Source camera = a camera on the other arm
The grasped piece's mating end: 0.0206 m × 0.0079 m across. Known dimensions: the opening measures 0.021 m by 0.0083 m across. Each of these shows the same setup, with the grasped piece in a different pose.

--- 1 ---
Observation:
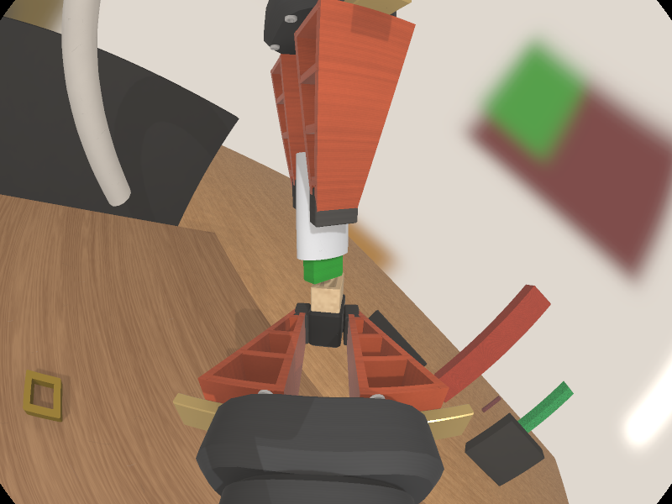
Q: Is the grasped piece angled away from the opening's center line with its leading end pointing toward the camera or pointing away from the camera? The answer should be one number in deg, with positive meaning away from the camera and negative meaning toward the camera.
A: -2

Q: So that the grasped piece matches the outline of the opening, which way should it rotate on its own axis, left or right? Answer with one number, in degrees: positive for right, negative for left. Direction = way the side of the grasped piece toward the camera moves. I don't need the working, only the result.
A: 38

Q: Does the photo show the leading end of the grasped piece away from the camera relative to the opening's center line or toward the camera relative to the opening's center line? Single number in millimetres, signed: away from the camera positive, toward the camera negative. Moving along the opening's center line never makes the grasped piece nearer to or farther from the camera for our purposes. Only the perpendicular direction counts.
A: -13.7

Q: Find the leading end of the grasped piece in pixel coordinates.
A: (323, 278)

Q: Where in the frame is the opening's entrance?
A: (328, 279)

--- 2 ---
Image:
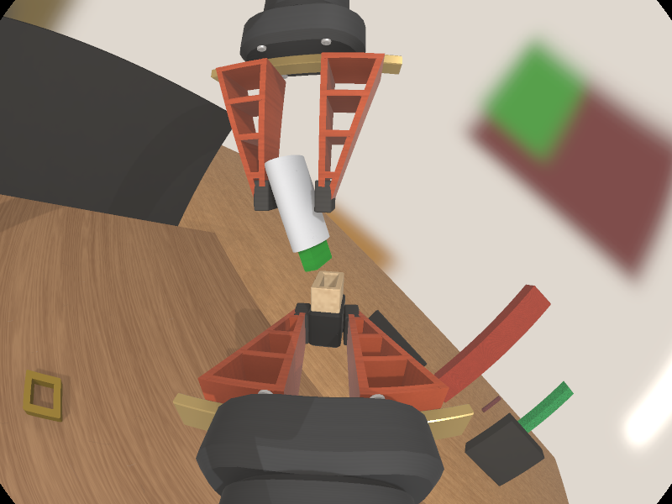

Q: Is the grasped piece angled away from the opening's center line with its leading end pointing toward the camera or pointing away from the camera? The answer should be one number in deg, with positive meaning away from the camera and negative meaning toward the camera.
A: -4

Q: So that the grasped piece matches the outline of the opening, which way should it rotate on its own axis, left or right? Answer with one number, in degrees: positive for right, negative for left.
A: 18

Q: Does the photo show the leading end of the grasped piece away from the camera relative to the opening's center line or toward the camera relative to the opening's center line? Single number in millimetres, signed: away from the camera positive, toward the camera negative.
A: 1.0

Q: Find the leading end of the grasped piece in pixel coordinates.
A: (319, 264)

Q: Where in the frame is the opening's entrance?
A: (328, 279)

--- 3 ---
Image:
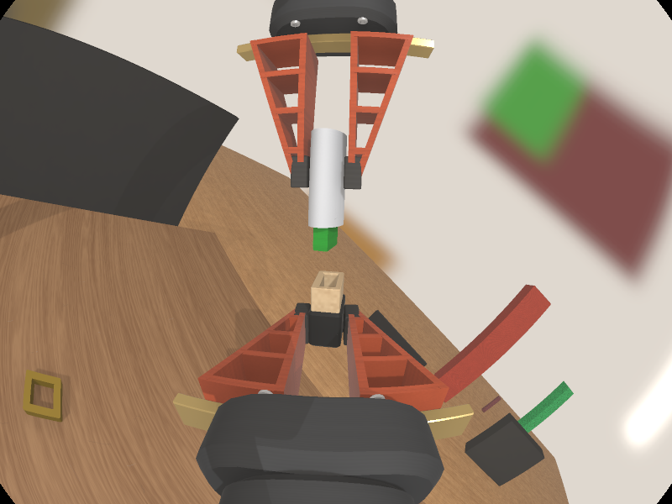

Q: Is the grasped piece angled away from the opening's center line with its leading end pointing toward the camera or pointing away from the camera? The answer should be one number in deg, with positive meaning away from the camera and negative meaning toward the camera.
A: -1

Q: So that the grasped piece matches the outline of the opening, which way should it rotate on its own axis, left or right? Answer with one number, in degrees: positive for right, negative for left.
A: 9

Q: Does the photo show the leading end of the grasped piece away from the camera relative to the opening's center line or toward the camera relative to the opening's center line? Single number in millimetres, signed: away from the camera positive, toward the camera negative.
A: -0.5

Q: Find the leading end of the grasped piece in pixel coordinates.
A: (325, 247)

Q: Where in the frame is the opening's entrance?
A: (328, 279)

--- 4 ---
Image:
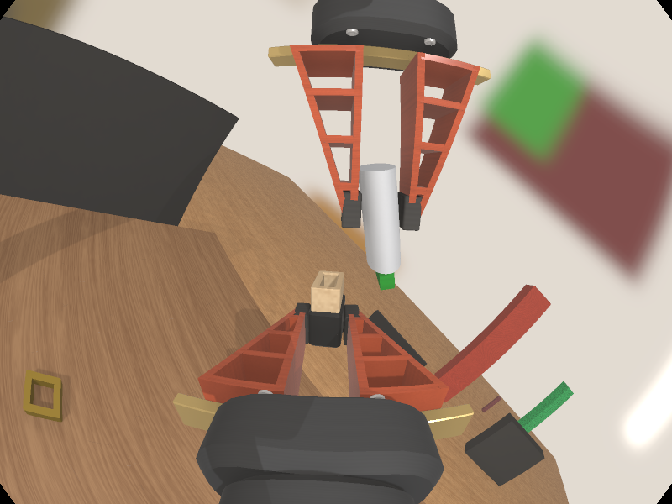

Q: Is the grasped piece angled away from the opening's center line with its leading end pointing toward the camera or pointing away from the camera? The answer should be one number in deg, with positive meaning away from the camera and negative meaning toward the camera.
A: 11

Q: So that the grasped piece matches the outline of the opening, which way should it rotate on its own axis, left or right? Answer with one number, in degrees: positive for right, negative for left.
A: -5

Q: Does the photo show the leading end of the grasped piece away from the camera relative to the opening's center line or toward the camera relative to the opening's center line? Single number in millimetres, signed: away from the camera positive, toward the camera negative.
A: -3.1

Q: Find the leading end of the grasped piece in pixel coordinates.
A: (384, 279)

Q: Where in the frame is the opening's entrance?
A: (328, 279)

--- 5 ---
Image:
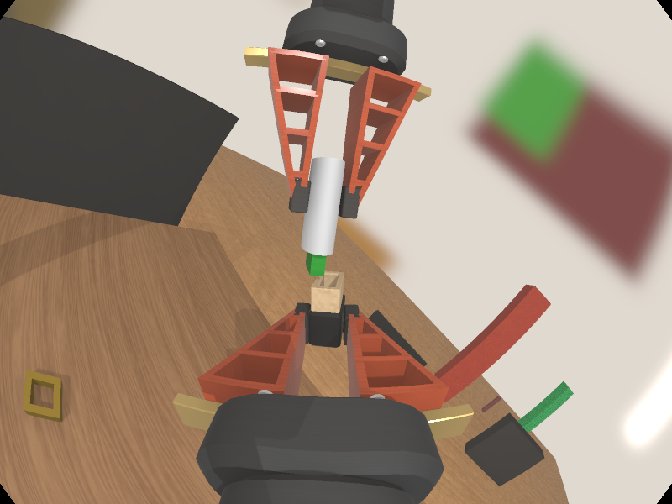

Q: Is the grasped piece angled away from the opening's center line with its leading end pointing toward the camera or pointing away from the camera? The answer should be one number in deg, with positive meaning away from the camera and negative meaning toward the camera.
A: -2

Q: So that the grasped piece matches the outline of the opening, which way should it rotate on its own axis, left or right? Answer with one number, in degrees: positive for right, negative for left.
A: -19

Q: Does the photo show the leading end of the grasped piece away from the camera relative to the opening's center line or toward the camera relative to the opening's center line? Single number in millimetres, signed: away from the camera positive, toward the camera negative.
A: 1.1

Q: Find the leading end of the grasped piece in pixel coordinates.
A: (314, 270)

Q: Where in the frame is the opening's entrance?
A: (328, 279)

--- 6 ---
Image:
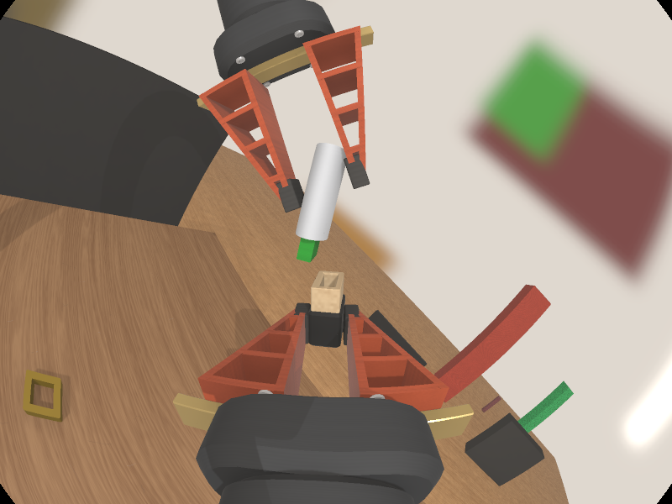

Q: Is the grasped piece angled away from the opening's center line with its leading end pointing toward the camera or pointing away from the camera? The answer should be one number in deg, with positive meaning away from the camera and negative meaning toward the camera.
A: -2

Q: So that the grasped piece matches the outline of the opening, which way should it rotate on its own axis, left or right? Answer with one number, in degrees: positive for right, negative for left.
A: 0

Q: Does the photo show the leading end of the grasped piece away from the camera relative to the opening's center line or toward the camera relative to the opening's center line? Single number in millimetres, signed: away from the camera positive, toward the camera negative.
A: 2.0

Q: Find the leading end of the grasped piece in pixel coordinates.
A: (307, 257)

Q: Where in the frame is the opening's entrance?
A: (328, 279)

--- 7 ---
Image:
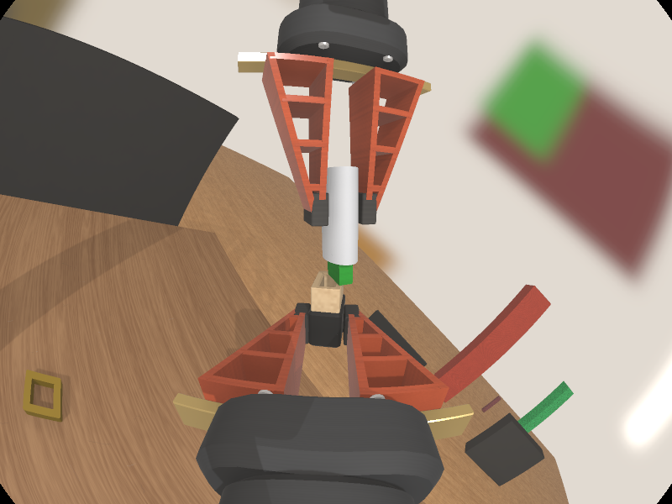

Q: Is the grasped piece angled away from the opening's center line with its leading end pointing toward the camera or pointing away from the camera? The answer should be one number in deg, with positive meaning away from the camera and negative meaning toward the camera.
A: 0

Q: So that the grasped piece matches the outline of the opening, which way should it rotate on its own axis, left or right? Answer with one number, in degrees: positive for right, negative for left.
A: -25

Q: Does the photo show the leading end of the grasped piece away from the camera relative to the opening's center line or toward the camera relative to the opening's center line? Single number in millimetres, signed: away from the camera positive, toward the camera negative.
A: -0.1

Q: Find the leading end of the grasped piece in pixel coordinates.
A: (339, 278)

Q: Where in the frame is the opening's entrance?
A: (328, 279)

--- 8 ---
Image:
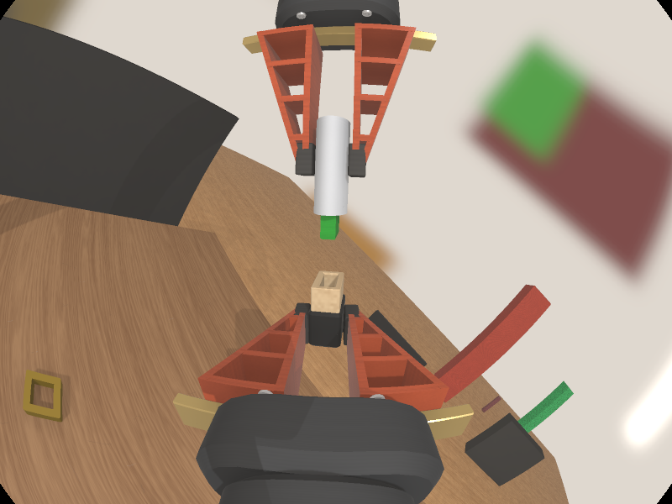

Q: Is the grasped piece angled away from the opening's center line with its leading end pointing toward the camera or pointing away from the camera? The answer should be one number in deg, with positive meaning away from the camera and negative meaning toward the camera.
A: 0

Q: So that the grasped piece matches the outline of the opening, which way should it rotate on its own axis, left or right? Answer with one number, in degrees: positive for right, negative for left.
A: 0

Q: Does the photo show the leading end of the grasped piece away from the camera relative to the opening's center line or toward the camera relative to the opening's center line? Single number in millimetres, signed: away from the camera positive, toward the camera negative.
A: 0.0

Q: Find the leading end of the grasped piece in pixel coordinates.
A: (330, 235)

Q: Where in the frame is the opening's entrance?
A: (328, 279)
